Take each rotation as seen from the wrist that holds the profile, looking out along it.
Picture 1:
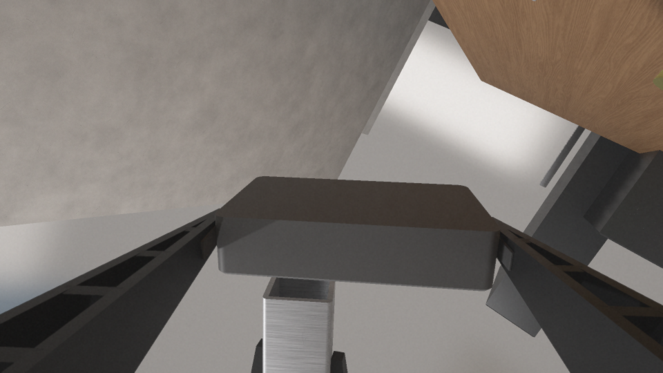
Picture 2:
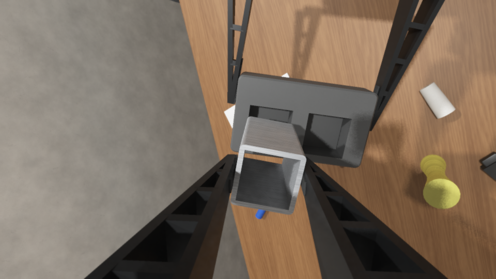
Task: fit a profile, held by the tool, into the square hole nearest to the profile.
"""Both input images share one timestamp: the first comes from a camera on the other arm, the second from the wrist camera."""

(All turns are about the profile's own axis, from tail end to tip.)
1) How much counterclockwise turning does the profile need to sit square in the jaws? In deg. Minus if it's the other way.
9

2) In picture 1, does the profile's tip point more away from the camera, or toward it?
Toward
